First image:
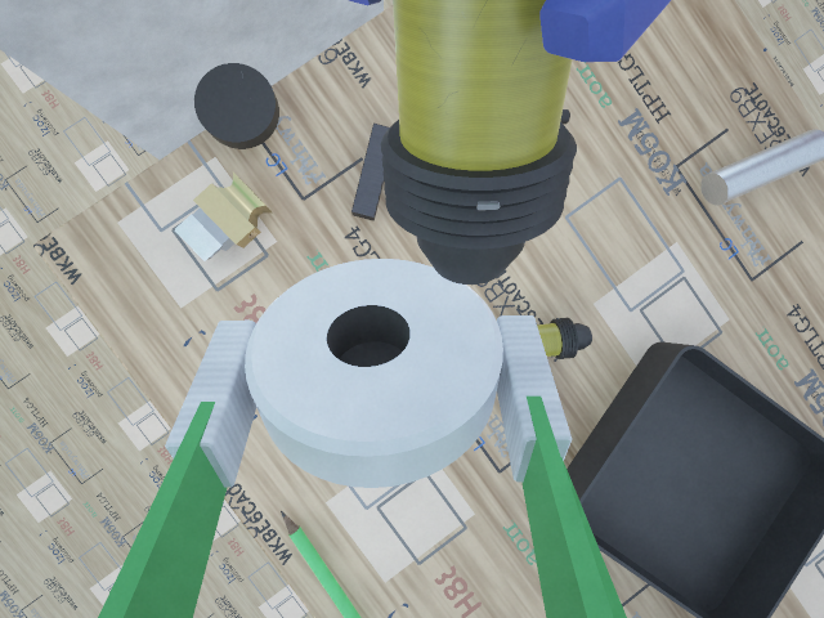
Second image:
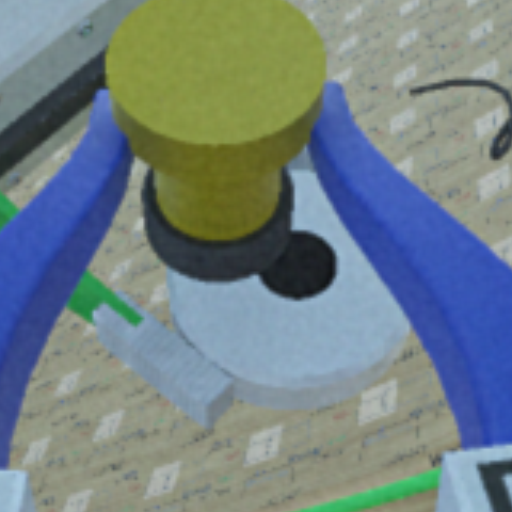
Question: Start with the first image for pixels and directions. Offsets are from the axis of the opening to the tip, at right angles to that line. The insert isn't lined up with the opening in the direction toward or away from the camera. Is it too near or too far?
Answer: Too near
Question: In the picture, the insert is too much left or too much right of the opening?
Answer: Too much right
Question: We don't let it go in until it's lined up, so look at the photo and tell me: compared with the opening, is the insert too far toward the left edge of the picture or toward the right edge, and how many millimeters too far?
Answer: Toward the right edge, 21.4 mm
